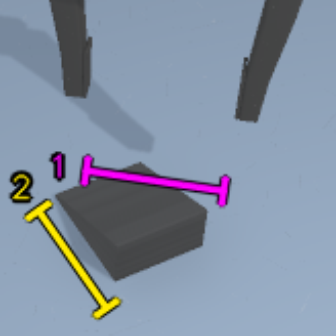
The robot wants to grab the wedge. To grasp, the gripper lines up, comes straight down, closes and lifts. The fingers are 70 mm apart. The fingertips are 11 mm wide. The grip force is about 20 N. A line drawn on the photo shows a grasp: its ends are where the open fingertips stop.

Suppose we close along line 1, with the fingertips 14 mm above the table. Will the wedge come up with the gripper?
No
